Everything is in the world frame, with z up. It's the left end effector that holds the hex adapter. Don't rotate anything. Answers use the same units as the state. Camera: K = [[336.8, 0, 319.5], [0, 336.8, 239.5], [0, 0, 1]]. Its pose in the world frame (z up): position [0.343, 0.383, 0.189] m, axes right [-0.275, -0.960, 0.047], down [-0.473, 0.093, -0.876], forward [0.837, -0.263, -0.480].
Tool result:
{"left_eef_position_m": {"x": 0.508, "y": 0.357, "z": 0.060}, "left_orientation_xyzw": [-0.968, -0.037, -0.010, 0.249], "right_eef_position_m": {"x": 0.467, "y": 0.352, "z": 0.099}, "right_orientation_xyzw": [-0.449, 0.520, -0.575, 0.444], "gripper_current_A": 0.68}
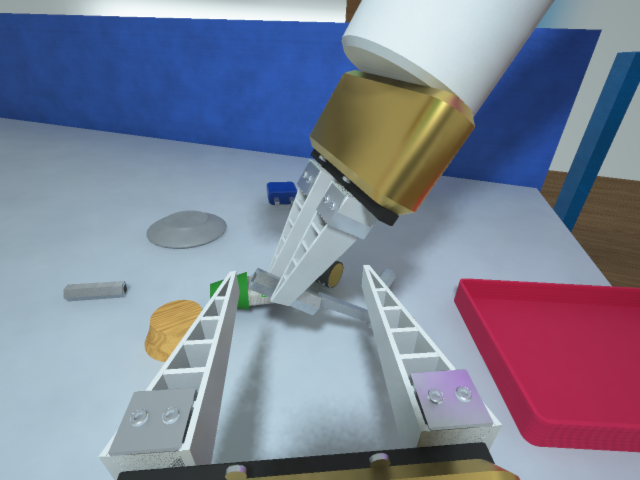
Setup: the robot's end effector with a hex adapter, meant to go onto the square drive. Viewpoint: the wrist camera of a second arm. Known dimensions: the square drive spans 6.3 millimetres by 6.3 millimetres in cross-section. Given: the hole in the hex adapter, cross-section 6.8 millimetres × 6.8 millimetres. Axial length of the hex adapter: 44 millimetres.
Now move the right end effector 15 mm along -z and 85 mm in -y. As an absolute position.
{"x": 0.467, "y": 0.267, "z": 0.084}
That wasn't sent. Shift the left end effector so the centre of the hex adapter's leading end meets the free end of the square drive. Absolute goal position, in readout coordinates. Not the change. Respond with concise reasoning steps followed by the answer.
Now at {"x": 0.508, "y": 0.357, "z": 0.060}
Move by {"x": 0.004, "y": -0.002, "z": 0.002}
x: 0.508 + 0.004 = 0.512
y: 0.357 - 0.002 = 0.355
z: 0.060 + 0.002 = 0.062
Final answer: {"x": 0.512, "y": 0.355, "z": 0.062}
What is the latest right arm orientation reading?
[-0.449, 0.520, -0.575, 0.444]
